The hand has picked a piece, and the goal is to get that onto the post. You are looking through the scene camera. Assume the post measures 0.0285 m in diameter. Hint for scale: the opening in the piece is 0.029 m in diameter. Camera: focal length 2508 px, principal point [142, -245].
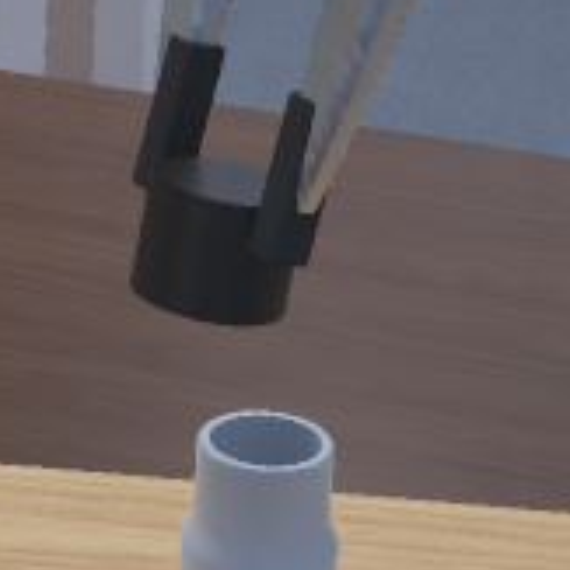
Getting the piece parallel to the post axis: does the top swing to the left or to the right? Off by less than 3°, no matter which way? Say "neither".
Left

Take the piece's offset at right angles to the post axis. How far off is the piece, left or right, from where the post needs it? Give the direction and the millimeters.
13.7 mm left

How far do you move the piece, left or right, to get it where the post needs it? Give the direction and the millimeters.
13.7 mm right

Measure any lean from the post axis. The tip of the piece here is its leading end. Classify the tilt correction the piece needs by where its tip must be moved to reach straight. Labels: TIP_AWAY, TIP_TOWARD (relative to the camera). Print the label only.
TIP_AWAY

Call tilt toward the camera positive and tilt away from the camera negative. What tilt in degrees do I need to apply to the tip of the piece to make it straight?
-5°

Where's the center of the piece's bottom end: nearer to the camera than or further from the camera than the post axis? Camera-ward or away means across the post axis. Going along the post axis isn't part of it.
Nearer

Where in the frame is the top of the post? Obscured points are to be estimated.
[265, 440]

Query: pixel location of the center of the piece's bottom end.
[207, 297]

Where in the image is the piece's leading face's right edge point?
[285, 313]

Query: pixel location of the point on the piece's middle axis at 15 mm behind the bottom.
[221, 226]

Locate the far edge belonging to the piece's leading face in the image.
[209, 274]

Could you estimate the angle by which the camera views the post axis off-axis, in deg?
64

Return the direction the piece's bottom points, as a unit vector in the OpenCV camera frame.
[-0.18, 0.98, 0.10]

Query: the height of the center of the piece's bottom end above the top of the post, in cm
3.42

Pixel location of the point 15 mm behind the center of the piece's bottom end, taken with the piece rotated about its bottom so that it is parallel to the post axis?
[211, 227]

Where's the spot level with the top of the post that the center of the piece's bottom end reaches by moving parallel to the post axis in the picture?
[198, 456]
